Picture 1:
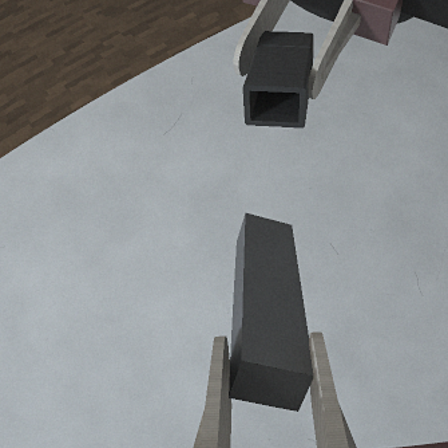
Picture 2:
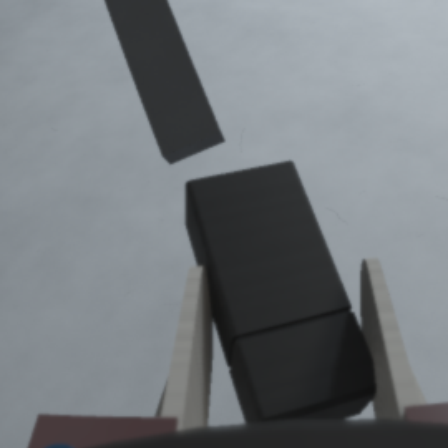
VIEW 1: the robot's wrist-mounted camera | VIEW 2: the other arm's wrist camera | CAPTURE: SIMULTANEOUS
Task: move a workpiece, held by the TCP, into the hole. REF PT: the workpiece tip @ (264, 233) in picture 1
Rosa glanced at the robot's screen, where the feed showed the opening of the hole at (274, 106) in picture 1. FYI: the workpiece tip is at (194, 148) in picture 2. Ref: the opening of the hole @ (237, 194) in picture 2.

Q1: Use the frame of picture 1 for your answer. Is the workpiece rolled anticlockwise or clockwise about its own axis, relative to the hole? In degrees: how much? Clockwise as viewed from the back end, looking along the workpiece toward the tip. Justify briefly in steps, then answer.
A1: Across its tip, its midline runs from (240, 227) to (286, 239)
Matched to the hole, that would run from (240, 233) to (288, 232)
So it's rolled about 17° clockwise
Answer: Clockwise, 17°
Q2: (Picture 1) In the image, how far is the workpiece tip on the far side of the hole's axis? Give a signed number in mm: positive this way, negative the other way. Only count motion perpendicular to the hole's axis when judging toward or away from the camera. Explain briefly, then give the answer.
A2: Picture 1: tip at (264, 233), hole at (274, 106)
Picture 2: tip at (194, 148), hole at (237, 194)
Let g be the gap along the axis, d the offset away from picture 1's camera, and s the offset to the right in picture 1
s ≈ 4.5 mm
In picture 1 it looks 37.0 mm out along the axis: 0.54 g + 0.84 d - 0.02 s = 37.0
In picture 2 it looks 13.0 mm out along the axis: 0.86 g - 0.51 d + 0.03 s = 13.0
Solving: g = 29.8 mm, d = 25.0 mm
Answer: 25.0
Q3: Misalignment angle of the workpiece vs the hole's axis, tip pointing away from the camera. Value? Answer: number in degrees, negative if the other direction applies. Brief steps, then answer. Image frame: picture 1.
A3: If it were straight, the workpiece would be seen about 46° from end-on
It's seen about 25° from end-on
Its back end leans 46 - 25 = 21° nearer to the camera, so its tip points further from the camera
Answer: 21
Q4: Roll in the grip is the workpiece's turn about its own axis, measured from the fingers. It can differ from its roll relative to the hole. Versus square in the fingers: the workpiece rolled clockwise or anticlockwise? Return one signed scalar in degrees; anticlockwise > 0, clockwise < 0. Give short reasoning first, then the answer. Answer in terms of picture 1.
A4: Across its tip, its midline runs from (240, 227) to (286, 239)
Square in the fingers, that would run from (240, 234) to (288, 232)
So it's rolled about 19° clockwise
Answer: -19
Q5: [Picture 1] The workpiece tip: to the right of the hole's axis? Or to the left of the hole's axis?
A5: Right
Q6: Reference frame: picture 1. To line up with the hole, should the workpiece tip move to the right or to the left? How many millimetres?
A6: Left, 4.5 mm
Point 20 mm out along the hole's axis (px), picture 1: (266, 144)
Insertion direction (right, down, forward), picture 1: [0.10, -0.71, 0.69]
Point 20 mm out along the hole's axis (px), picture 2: (209, 109)
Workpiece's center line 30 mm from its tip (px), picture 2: (151, 38)
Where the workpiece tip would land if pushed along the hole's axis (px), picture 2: (229, 260)
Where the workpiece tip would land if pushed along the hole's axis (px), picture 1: (275, 171)
